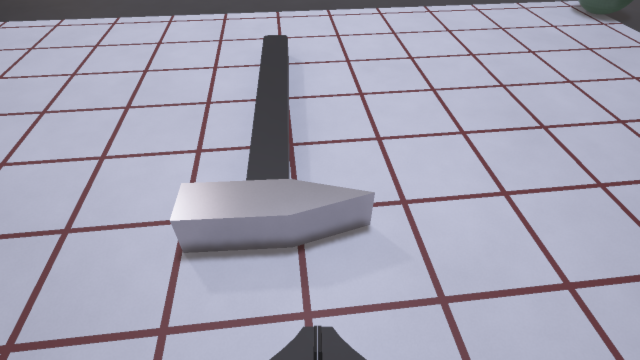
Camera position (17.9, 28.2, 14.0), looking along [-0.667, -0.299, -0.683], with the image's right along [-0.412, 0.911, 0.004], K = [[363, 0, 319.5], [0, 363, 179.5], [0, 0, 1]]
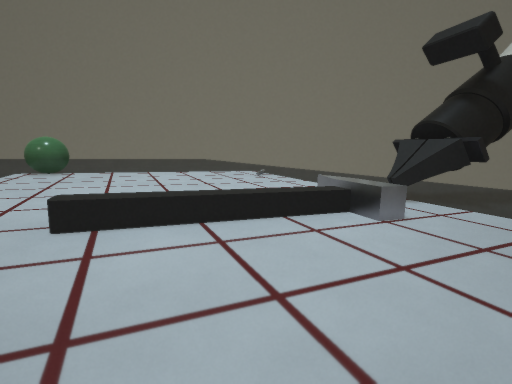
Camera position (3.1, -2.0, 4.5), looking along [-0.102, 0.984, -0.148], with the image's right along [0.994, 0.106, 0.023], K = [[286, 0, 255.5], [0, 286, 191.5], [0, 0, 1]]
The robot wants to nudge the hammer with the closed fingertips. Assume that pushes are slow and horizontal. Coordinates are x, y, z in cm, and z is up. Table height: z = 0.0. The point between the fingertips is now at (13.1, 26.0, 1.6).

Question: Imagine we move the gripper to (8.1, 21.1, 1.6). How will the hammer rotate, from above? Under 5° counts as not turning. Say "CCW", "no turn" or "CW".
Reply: no turn

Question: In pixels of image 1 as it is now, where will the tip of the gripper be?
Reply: (268, 201)

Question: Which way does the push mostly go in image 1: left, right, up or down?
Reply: up

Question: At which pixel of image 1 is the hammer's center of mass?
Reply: (262, 195)

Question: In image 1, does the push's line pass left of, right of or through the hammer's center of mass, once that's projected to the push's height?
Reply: Through it

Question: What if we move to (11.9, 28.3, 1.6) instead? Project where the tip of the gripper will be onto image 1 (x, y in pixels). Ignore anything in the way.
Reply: (393, 339)

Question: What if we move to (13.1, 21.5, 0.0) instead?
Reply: (216, 313)

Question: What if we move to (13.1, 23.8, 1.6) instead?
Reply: (261, 317)
